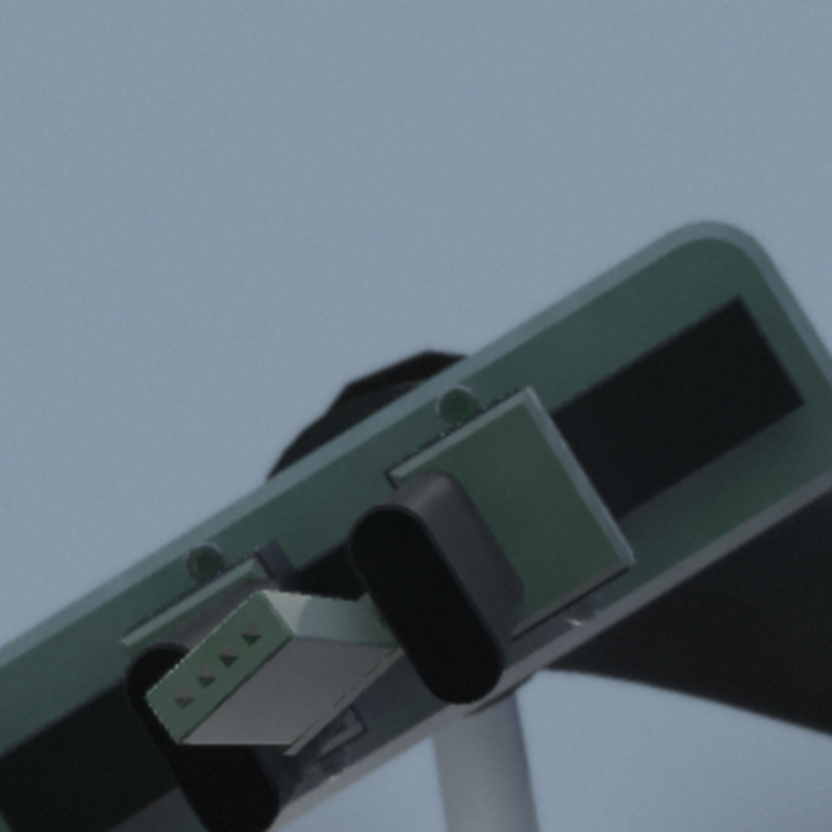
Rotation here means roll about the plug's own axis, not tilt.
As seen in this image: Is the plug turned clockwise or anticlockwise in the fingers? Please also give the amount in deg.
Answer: Anticlockwise, 8 deg

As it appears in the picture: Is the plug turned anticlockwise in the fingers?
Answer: Yes

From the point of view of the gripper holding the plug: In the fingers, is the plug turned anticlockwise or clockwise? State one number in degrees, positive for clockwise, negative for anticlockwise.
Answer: 8
